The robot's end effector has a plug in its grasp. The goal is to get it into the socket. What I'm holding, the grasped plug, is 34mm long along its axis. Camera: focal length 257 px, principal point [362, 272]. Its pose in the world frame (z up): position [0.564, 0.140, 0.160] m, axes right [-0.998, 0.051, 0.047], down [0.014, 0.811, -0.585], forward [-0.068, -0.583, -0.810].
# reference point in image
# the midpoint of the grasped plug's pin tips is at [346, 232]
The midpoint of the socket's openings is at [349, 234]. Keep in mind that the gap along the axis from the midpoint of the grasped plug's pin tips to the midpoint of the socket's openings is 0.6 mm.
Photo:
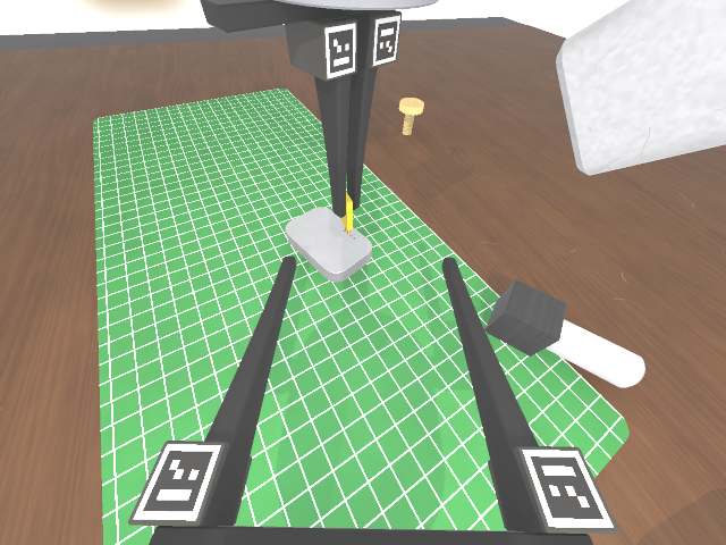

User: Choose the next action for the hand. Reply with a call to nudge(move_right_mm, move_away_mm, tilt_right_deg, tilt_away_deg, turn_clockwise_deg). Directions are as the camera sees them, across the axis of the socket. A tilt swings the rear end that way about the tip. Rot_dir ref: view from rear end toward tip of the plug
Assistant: nudge(2.2, -1.6, 1, -2, -22)

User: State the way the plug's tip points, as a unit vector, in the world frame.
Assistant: [-0.01, 0.04, -1.00]

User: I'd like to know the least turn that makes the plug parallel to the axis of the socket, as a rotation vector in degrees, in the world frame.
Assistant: [-2, -1, 0]

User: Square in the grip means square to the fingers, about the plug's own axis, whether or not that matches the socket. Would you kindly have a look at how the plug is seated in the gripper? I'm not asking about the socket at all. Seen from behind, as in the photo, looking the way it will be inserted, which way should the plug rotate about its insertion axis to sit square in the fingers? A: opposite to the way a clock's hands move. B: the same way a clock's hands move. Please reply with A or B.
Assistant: A

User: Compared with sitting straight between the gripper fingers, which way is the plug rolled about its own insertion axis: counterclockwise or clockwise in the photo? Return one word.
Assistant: clockwise

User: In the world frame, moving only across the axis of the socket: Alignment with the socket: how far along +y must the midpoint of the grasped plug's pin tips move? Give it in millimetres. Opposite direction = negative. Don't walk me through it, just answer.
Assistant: 1.6

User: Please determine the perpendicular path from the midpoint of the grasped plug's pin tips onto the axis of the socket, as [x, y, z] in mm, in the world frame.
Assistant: [-2.2, 1.6, 0.0]

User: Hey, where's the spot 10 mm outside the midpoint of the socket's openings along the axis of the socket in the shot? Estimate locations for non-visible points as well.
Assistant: [349, 225]

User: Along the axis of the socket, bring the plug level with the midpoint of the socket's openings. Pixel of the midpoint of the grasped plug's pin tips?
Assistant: [346, 232]
